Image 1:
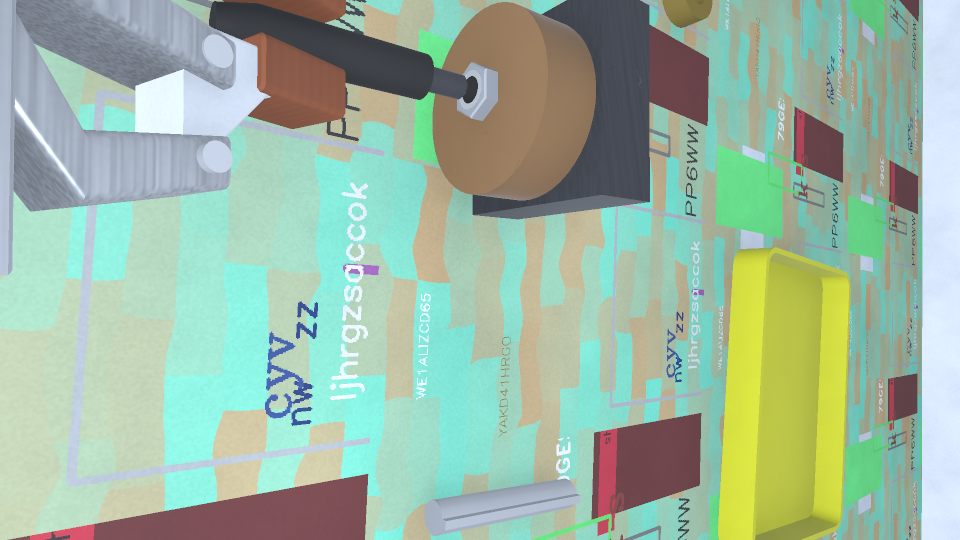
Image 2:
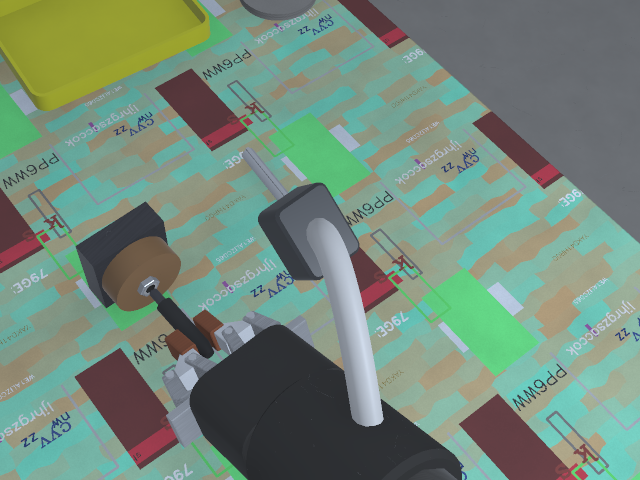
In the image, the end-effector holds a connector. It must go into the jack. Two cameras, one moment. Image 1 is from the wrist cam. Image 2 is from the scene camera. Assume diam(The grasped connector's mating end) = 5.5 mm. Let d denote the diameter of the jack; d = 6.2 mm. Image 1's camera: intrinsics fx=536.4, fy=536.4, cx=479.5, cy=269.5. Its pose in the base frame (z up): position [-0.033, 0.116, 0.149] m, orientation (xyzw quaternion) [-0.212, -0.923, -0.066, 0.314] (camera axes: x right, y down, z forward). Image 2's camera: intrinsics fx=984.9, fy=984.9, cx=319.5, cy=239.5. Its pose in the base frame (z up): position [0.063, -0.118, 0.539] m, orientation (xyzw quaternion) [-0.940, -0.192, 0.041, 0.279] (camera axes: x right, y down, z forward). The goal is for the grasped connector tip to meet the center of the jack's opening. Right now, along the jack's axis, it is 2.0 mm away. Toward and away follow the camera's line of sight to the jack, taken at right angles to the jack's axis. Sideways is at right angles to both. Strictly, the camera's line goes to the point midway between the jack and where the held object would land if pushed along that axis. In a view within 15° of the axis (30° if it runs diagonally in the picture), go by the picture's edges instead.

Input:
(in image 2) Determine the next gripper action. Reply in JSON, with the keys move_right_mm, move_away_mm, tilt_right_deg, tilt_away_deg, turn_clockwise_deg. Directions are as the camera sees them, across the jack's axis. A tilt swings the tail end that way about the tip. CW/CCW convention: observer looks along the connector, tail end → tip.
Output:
{"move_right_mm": 0.1, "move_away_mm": -0.2, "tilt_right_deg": 0, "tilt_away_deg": 0, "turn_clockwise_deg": 0}
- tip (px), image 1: [462, 87]
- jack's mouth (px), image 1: [470, 89]
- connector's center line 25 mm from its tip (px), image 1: [362, 61]
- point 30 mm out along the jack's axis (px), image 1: [349, 56]
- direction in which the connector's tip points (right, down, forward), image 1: [0.79, 0.01, 0.61]
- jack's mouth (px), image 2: [150, 288]
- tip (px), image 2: [152, 291]
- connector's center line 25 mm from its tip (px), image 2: [179, 320]
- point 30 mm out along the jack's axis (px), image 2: [182, 324]
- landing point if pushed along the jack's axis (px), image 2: [150, 288]
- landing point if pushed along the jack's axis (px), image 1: [469, 89]
